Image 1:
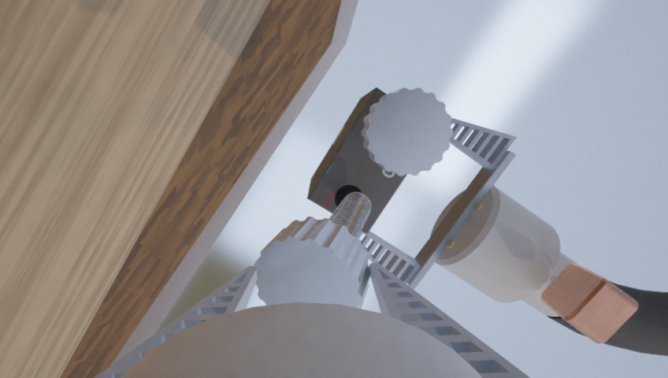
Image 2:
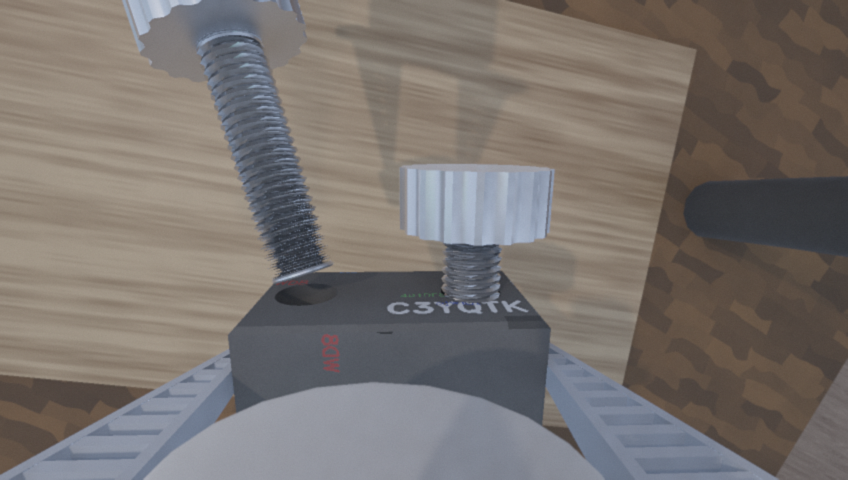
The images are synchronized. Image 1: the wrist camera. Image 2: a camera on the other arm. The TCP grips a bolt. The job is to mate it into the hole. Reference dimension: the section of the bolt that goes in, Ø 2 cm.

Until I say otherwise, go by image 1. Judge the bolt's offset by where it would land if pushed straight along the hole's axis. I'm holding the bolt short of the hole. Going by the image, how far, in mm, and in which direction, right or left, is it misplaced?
5.0 mm, right
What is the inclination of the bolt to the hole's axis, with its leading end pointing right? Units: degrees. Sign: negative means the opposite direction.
20
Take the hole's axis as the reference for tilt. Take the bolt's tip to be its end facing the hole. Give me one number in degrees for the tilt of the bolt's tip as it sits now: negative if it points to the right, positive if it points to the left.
-20°
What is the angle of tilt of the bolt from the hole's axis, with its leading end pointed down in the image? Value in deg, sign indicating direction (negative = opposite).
-8
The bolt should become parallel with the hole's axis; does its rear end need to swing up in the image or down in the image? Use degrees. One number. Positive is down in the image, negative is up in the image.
-8
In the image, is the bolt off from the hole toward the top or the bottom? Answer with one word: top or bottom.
bottom
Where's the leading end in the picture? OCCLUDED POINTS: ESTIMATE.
(357, 204)
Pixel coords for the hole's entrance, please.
(349, 198)
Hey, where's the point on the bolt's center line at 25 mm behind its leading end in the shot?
(347, 220)
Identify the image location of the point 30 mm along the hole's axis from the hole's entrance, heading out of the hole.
(353, 210)
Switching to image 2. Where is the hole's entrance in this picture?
(307, 293)
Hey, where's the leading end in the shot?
(304, 274)
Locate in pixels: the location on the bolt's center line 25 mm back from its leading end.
(279, 198)
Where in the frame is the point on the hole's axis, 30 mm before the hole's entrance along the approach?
(301, 204)
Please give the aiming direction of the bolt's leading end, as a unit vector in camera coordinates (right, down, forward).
[0.30, 0.95, 0.03]
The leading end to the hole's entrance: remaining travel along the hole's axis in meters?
0.0085 m
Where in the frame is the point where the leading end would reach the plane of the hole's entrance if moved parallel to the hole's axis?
(305, 299)
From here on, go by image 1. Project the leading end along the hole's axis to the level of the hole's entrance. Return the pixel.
(356, 201)
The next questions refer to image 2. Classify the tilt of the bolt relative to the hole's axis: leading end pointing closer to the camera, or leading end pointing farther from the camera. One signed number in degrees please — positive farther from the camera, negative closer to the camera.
-16
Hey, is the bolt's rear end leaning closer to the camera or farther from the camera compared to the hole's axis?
farther
